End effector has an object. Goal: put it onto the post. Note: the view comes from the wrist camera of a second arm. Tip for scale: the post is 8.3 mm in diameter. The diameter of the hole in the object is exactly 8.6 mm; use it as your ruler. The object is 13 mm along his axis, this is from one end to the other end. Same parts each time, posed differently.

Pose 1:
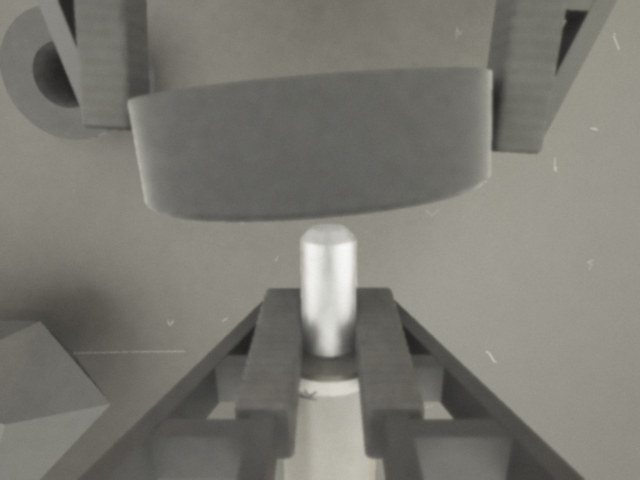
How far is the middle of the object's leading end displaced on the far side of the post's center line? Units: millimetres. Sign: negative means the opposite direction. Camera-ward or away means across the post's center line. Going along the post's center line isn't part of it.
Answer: 0.8
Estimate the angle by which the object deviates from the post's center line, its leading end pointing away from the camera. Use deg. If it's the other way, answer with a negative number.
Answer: 0
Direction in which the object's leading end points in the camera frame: [0.08, 0.97, 0.25]

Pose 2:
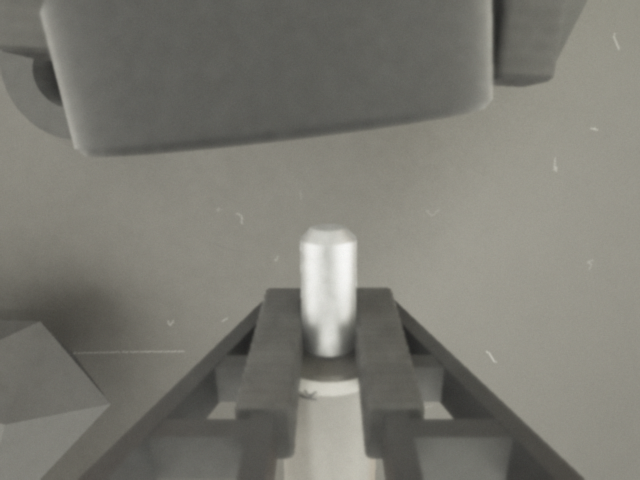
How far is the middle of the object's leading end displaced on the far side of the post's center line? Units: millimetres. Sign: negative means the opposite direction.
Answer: -7.7
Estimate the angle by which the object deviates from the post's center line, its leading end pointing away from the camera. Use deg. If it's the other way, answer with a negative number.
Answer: 2
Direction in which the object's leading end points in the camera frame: [0.11, 0.95, 0.28]

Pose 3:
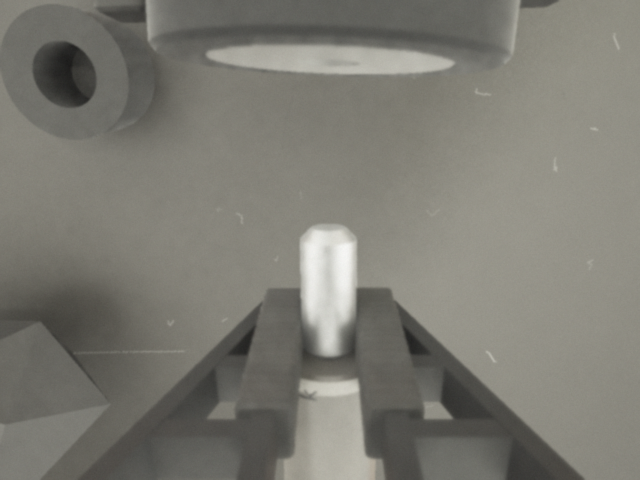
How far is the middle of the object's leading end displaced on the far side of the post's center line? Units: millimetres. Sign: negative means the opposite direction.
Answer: 2.1
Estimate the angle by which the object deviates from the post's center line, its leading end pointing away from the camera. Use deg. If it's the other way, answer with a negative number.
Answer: 0
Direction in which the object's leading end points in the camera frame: [-0.04, 0.97, 0.26]

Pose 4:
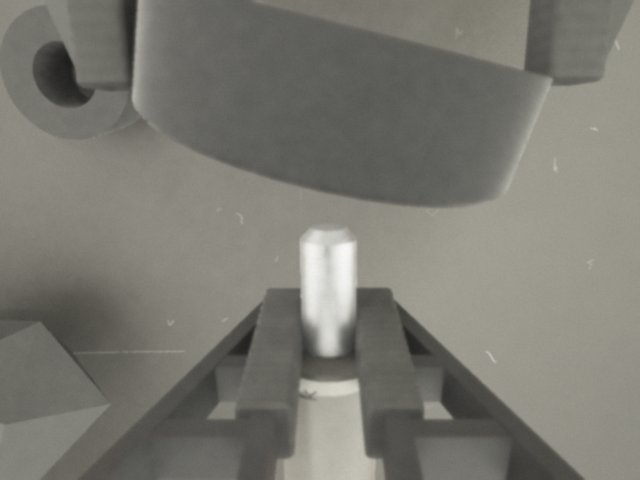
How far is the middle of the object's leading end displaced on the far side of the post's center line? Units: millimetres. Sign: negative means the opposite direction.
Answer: -4.0
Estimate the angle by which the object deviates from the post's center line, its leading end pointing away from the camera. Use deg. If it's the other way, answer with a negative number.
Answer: 10
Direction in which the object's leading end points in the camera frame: [-0.22, 0.89, 0.40]

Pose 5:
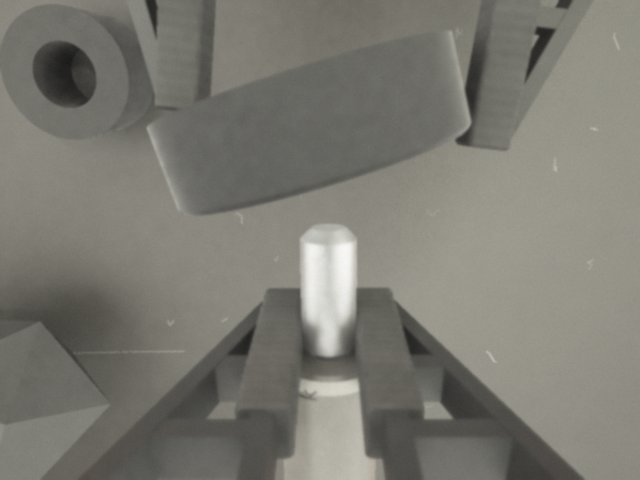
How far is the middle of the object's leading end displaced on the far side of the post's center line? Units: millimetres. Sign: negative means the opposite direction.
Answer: 9.6
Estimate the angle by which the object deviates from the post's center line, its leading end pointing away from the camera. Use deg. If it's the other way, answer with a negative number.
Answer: 0
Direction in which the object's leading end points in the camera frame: [0.29, 0.93, 0.24]

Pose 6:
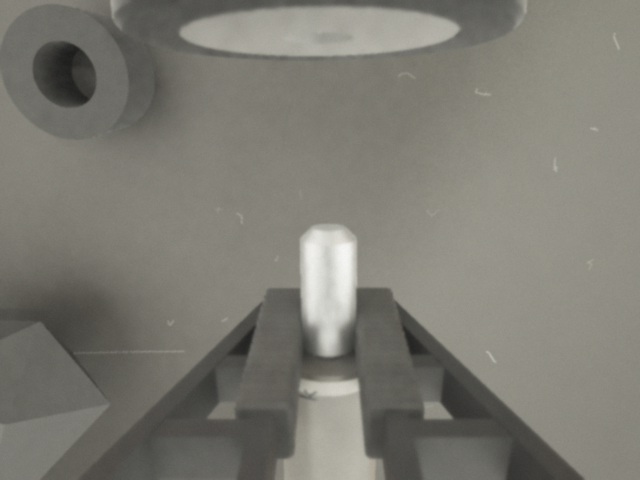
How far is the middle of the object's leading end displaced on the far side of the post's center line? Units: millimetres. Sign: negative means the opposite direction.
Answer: -4.2
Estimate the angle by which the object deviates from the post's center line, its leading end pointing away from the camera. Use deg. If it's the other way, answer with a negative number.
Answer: 0
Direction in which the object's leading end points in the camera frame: [0.01, 0.97, 0.25]

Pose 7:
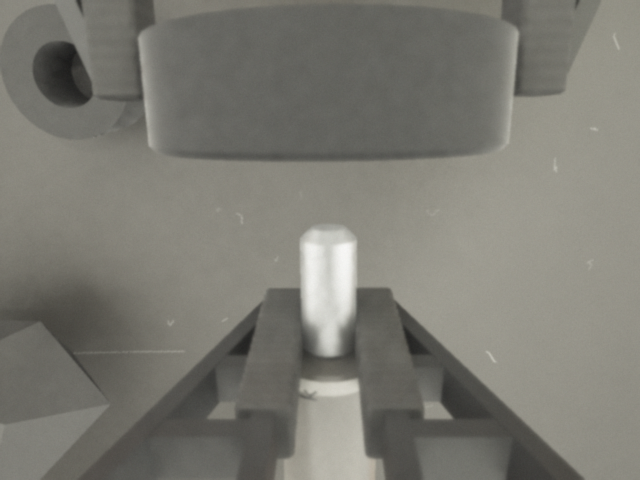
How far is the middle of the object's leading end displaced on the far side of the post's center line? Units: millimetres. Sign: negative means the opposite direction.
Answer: 0.0
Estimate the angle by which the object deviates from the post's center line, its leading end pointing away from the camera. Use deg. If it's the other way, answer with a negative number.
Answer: 0
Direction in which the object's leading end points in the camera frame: [0.01, 0.97, 0.25]

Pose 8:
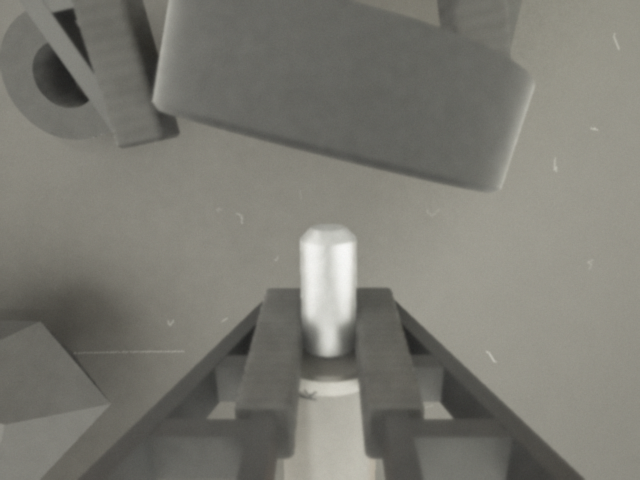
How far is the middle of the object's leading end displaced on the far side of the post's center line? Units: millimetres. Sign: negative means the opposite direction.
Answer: 0.0
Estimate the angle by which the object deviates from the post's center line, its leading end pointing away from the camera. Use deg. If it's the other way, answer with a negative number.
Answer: -2
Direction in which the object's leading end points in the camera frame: [-0.24, 0.95, 0.21]
